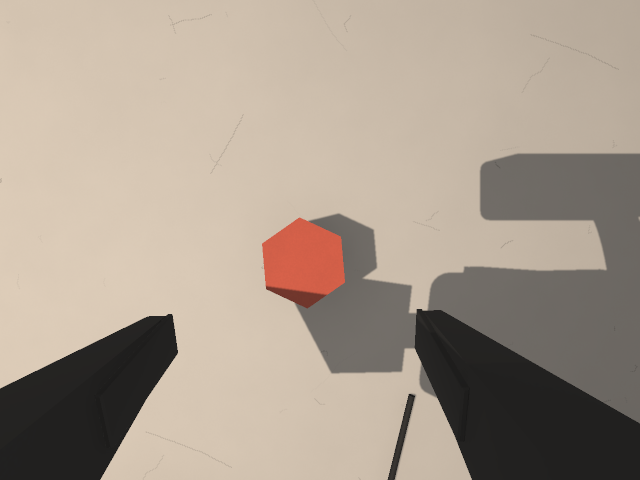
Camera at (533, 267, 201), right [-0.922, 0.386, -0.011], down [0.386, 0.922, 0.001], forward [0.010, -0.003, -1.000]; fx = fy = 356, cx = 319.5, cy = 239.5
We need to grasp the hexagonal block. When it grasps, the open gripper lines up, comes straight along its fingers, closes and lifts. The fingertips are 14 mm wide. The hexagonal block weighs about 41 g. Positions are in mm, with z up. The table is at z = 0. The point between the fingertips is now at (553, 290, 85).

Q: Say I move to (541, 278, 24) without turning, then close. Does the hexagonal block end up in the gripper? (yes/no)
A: yes
